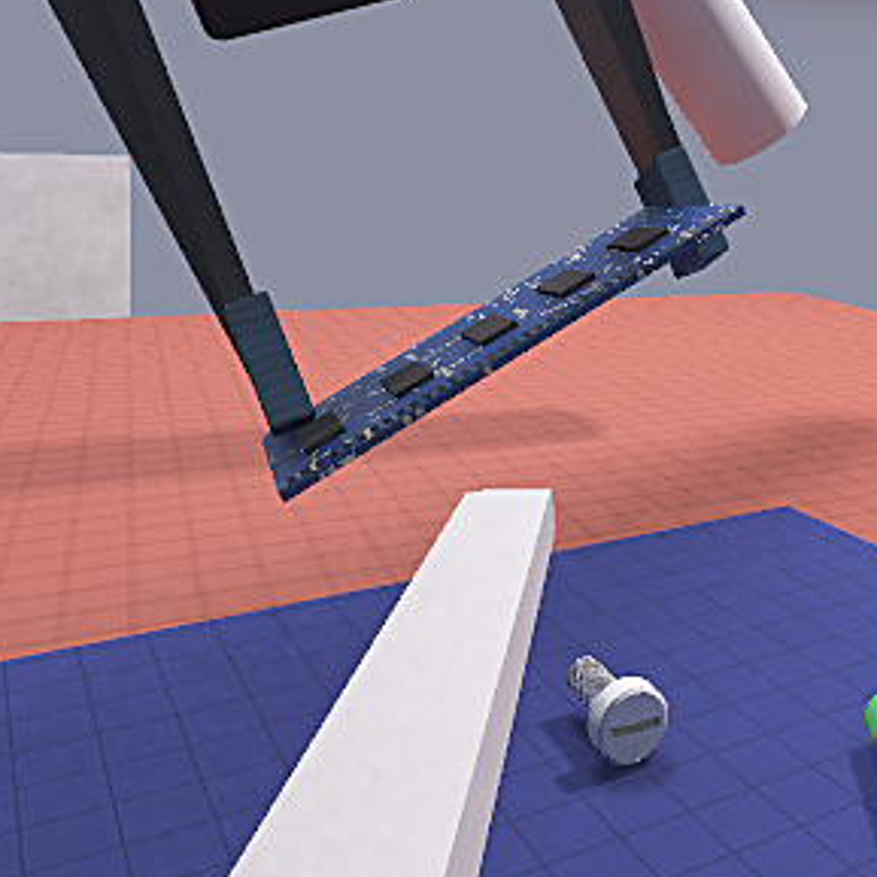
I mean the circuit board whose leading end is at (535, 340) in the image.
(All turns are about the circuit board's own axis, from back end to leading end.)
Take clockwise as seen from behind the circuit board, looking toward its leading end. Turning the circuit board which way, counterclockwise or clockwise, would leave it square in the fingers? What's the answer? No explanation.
counterclockwise

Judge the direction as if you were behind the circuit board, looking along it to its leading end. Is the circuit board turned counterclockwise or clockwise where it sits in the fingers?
clockwise

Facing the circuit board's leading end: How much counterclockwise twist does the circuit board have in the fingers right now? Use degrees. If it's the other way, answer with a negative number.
10

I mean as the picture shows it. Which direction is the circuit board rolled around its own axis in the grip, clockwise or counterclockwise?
counterclockwise
